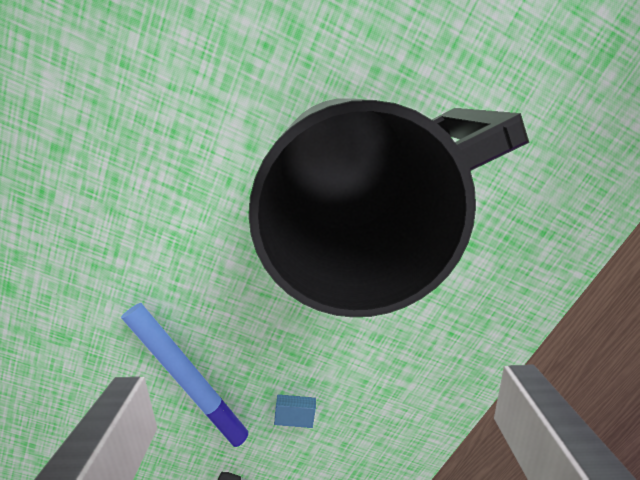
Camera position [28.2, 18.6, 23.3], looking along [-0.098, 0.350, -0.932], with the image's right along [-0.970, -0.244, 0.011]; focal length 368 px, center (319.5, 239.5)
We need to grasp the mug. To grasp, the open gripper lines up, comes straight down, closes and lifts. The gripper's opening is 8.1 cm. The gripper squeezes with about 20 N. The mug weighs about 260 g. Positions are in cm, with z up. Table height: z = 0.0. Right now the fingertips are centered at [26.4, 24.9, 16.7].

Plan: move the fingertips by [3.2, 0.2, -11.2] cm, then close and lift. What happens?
It's held firmly, and lifts cleanly.
